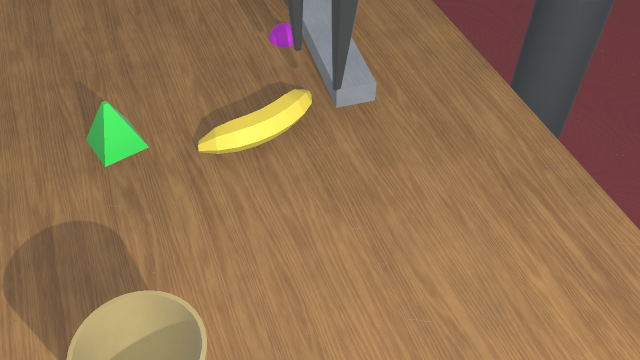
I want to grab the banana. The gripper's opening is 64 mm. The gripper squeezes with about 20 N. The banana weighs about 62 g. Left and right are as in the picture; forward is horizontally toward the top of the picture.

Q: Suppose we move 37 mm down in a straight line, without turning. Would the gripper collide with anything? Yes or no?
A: No
